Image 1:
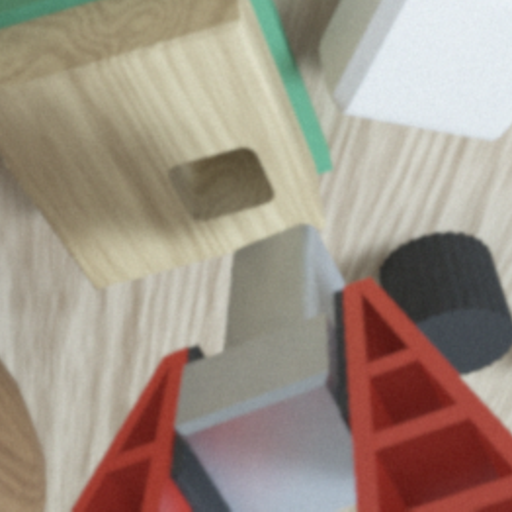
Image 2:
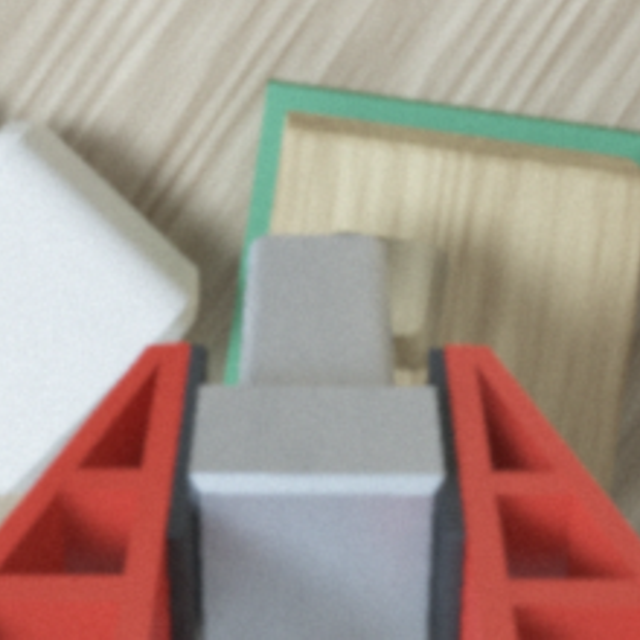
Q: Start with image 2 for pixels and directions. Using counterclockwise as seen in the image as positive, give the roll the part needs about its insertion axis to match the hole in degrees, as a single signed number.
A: -8.0
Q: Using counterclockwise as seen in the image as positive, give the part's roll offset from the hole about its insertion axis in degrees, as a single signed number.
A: 8.0
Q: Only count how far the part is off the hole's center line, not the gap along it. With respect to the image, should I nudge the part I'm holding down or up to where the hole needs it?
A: down
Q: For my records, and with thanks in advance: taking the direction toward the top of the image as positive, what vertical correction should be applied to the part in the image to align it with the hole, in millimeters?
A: -6.3 mm
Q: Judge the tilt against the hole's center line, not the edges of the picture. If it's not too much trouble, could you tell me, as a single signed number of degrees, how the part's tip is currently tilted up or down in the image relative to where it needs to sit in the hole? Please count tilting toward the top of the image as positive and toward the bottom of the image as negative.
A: +20.0°
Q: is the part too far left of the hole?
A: yes
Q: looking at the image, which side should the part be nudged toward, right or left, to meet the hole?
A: right
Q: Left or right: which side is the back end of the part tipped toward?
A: Left
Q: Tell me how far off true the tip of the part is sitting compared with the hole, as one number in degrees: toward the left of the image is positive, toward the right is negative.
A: -1.6°
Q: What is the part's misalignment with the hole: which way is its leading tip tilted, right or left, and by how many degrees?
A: Right, 1.6 degrees
